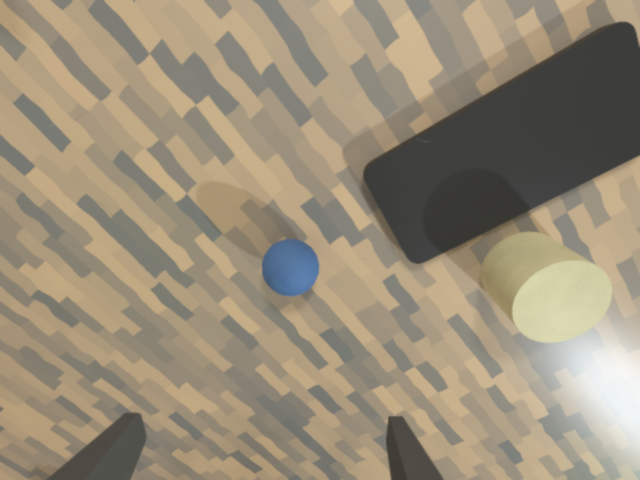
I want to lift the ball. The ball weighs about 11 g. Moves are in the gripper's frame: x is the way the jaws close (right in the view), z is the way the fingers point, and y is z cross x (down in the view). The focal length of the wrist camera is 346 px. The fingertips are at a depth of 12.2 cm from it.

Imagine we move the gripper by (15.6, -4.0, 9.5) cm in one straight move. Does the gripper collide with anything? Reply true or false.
true
